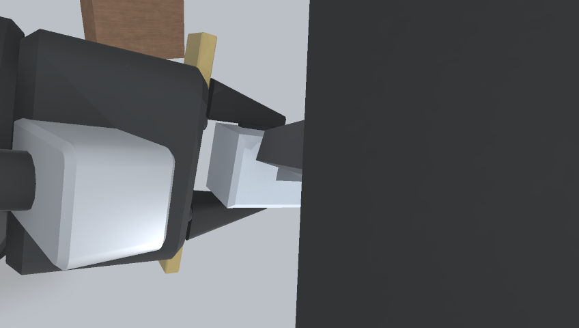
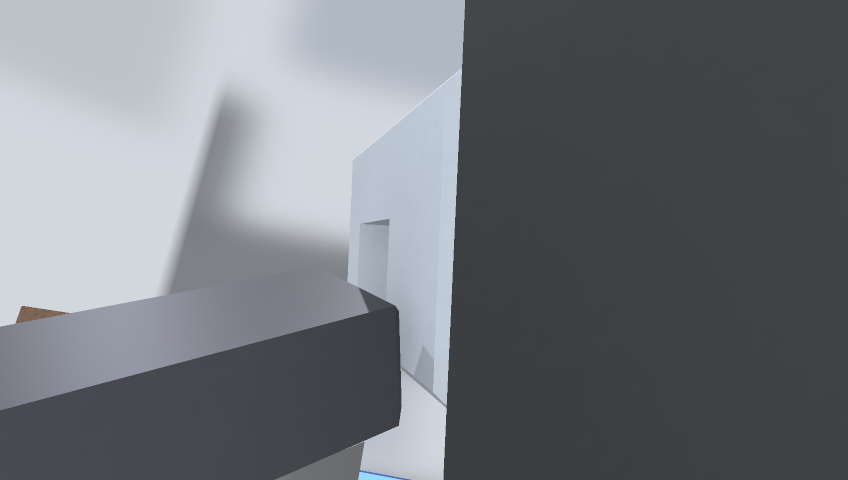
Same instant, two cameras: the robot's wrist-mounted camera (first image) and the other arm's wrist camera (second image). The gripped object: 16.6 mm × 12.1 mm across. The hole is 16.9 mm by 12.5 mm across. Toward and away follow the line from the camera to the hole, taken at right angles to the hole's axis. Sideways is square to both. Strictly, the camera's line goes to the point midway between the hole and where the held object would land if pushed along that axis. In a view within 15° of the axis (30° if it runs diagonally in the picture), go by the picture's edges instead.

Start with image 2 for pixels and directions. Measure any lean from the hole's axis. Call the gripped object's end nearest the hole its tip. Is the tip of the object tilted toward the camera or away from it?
away
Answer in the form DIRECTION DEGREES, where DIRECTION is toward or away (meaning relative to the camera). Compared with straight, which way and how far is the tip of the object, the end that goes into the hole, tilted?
away 15.9
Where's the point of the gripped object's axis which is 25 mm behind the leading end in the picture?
[82, 418]
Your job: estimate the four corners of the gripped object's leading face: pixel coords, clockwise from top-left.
[330, 276], [399, 311], [401, 405], [335, 354]
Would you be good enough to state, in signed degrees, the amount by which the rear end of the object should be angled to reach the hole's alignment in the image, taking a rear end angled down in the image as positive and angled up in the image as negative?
-12.6°
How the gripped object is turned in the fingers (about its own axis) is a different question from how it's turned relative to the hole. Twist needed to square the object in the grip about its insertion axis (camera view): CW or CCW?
CCW
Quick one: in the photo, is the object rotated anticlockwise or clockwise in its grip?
It's rotated clockwise in its grip.
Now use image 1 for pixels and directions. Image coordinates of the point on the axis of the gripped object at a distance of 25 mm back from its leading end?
[297, 152]
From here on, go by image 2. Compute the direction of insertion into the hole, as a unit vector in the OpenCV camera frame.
[0.95, 0.04, 0.32]
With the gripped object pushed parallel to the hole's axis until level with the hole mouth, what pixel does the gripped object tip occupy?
[390, 335]
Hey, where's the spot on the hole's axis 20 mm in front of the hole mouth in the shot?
[204, 264]
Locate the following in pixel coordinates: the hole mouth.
[370, 269]
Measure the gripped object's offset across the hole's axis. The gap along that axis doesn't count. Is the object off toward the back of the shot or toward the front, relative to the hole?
Toward the front
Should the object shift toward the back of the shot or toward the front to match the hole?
Toward the back
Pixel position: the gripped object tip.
[363, 335]
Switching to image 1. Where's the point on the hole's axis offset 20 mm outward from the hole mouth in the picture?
[323, 181]
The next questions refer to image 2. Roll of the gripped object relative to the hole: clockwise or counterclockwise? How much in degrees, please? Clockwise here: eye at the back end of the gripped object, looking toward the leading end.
clockwise, 11.0 degrees
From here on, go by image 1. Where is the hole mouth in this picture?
[295, 167]
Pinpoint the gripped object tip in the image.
[279, 151]
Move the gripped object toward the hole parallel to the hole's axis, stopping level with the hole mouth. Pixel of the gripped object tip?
[275, 150]
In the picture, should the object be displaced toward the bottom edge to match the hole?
Yes
